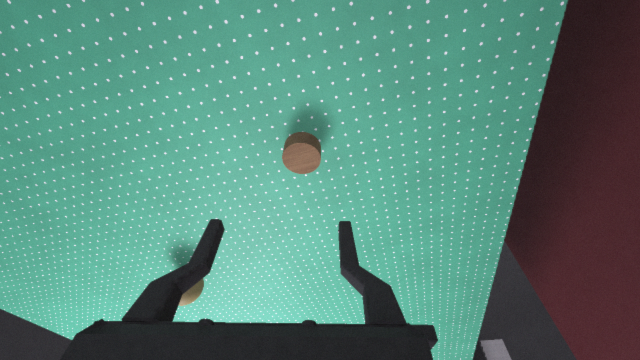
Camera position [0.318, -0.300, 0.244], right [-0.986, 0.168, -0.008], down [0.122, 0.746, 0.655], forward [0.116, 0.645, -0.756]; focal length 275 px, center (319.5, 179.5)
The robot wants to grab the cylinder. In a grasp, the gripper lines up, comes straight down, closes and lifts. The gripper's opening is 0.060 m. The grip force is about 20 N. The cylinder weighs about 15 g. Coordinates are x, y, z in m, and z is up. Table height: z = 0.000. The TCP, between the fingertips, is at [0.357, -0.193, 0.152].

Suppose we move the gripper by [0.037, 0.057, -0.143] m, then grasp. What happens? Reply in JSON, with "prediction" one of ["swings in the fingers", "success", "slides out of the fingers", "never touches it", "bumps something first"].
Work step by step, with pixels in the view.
Open fingertips: [248, 158] and [305, 159]
Their height above the table: 0.009 m
Way in: a finger hits the cylinder at [310, 163].
Answer: {"prediction": "bumps something first"}

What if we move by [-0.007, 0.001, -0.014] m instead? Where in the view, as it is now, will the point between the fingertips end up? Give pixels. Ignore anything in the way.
[295, 206]

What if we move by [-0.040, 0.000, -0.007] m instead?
[355, 208]

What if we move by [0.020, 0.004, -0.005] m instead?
[249, 227]

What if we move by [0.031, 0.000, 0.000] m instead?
[225, 231]
